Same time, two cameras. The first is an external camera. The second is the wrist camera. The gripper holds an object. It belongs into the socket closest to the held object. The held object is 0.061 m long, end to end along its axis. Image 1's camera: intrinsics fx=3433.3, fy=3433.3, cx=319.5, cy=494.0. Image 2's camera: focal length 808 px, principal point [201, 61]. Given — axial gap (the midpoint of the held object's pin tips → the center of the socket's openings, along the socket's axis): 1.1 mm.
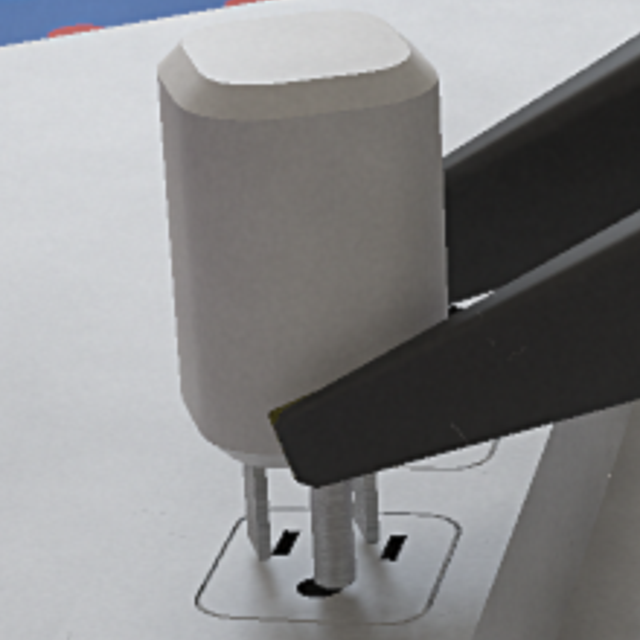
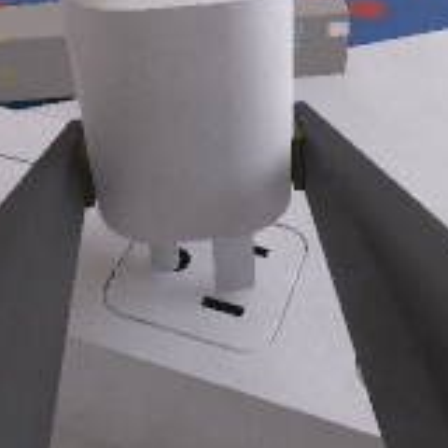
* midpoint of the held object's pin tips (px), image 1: [323, 560]
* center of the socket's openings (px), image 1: [330, 564]
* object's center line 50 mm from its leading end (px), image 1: [300, 143]
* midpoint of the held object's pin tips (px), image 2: [200, 260]
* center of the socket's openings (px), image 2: [207, 268]
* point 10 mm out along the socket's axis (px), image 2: [204, 226]
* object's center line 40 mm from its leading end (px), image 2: [183, 65]
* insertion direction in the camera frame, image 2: [0.05, 0.82, 0.57]
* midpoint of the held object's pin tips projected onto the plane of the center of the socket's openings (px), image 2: [201, 264]
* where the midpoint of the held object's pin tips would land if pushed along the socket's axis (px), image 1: [324, 569]
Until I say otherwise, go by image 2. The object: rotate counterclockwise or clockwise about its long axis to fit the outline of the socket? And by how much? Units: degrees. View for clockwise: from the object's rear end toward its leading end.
clockwise, 25°
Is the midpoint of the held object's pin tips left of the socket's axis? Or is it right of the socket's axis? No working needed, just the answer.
left
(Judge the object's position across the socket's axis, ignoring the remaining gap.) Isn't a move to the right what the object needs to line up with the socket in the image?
Yes
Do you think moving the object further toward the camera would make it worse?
No
